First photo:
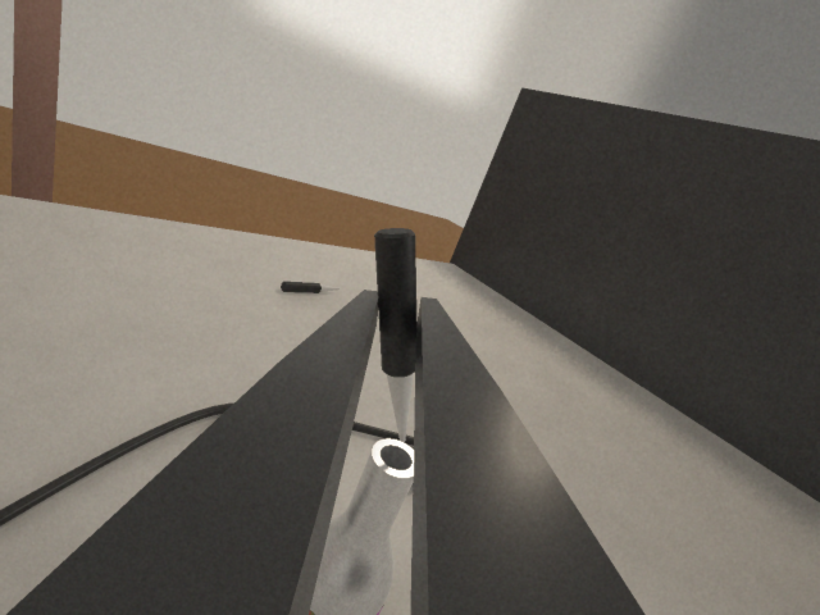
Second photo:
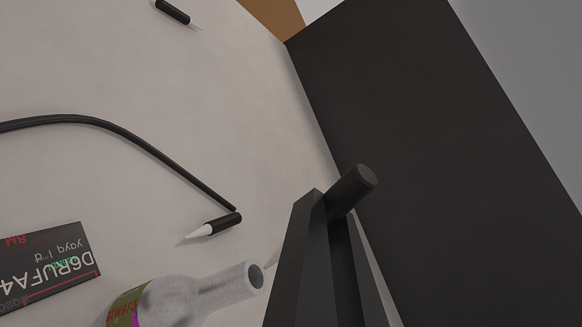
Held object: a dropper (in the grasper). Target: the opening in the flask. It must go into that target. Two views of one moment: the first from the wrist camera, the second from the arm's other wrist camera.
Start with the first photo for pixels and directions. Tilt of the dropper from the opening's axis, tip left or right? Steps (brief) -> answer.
Tip at [402, 440]
50 mm back along its center line: [397, 310]
If it were straight, that would be at [455, 320]
The difference has a component of 56.4 px left
At about 3.14 px/mm, that's 56.4 / 3.14 = 18.0 mm
Its tail end leans asin(18.0 / 50) = 21° that way, so its tip points right
Answer: right
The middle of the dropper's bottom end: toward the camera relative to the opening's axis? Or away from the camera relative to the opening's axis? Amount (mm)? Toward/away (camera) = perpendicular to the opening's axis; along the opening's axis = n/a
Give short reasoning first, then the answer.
The first photo: tip at [402, 440], opening at [396, 457]
The second photo: tip at [265, 267], opening at [255, 276]
Let g be the gap along the axis, d the offset away from the first photo's camera, and s the offset to the right in the first photo
s ≈ -0.3 mm
In the first photo it looks 6.0 mm out along the axis: 0.78 g + 0.63 d = 6.0
In the second photo it looks -2.3 mm across the axis (down is positive): -0.62 d + 0.79 s = -2.3
Solving: g = 5.0 mm, d = 3.3 mm
Answer: away, 3.3 mm
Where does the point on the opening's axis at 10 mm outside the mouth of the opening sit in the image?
[405, 435]
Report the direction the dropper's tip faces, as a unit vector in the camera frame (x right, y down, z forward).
[0.02, 0.94, 0.35]
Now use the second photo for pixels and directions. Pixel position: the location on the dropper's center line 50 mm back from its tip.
[326, 211]
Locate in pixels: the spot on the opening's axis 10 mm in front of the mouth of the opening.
[272, 270]
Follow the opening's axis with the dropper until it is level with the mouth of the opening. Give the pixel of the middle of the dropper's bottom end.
[257, 270]
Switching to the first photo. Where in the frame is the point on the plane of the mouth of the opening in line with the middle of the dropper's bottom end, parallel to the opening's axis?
[397, 451]
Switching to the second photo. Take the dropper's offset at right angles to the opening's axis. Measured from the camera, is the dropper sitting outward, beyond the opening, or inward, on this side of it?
Outward
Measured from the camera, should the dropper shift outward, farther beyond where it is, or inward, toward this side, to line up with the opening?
Inward
